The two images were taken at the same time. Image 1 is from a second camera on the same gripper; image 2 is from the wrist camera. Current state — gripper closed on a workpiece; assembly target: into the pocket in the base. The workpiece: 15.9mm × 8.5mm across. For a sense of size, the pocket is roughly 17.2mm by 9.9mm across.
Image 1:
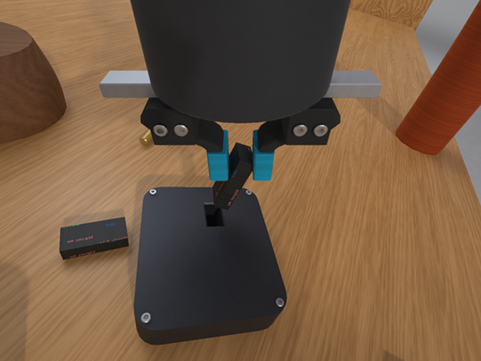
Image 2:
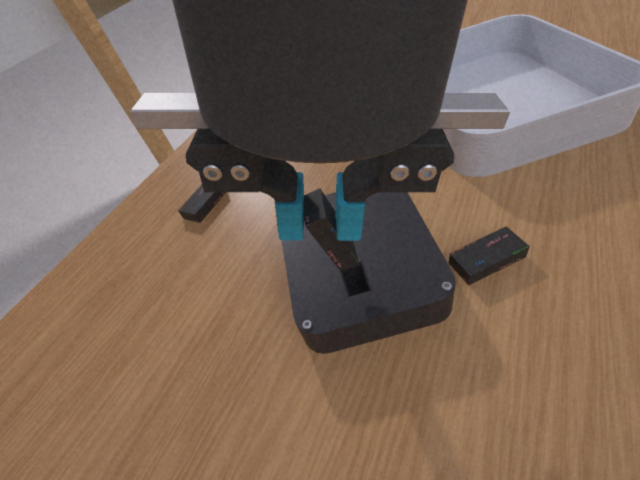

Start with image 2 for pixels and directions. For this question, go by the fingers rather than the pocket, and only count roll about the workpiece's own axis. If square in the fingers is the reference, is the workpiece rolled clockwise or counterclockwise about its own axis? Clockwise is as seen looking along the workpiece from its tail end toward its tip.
Counterclockwise
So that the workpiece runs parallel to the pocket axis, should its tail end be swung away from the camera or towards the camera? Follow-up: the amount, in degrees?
Away, 1.7°
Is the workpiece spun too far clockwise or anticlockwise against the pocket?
clockwise
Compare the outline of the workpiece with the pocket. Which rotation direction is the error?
Clockwise
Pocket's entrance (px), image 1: (214, 214)
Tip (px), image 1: (219, 198)
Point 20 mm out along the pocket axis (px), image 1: (218, 191)
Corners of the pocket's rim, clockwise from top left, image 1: (204, 203), (220, 203), (223, 225), (207, 225)
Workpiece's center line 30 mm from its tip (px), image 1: (242, 158)
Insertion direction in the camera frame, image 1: [-0.20, 0.72, 0.67]
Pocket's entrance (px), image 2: (354, 277)
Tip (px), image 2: (346, 254)
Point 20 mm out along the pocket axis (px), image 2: (348, 250)
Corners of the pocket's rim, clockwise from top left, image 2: (340, 266), (360, 260), (370, 289), (348, 295)
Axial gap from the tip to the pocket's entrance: 16 mm
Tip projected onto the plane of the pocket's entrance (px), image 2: (351, 275)
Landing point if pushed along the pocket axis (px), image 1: (216, 216)
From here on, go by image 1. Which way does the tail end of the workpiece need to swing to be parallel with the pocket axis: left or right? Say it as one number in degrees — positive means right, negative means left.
-13.5
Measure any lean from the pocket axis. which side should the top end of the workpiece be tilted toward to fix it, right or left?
left
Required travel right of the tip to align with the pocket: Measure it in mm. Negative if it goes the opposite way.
-1
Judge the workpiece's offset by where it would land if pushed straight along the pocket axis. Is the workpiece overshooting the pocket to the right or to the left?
right
